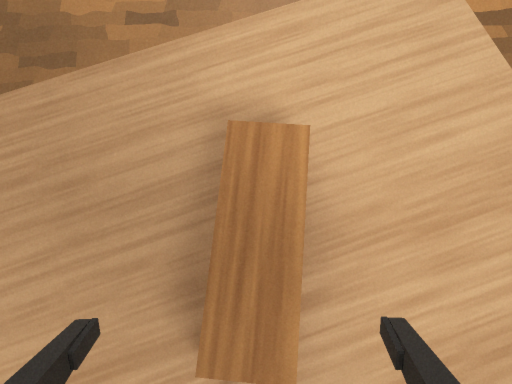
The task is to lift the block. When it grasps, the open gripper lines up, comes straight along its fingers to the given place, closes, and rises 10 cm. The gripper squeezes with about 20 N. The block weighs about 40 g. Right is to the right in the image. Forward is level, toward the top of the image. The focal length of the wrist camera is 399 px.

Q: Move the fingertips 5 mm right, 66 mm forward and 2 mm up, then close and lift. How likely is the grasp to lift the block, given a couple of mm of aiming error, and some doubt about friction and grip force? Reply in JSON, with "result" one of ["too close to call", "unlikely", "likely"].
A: {"result": "unlikely"}

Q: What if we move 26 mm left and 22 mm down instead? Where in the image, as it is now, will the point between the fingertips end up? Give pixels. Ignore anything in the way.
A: (168, 325)

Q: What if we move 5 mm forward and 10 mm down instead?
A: (240, 307)

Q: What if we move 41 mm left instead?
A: (95, 325)
